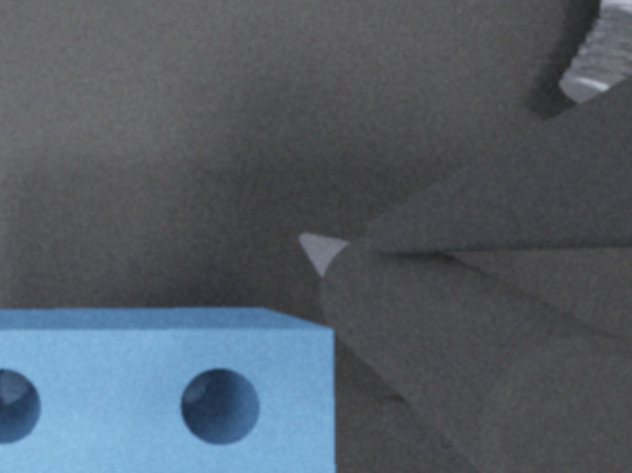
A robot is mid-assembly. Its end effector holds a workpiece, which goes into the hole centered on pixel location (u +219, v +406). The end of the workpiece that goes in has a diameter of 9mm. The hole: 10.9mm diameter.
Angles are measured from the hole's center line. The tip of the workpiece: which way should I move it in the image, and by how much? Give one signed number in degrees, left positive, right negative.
3°
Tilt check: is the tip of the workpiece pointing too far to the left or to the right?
right
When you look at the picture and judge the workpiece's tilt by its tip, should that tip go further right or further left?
The tip should go further left.
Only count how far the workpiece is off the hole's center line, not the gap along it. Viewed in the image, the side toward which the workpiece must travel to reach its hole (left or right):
Left
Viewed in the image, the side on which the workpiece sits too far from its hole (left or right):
Right
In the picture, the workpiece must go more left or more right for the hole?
More left
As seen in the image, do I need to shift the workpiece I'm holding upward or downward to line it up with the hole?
downward
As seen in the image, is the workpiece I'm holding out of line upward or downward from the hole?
upward
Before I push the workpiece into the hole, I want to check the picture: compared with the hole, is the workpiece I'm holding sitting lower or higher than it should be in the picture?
higher
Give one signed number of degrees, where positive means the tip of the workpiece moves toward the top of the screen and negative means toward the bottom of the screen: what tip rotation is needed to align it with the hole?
-7
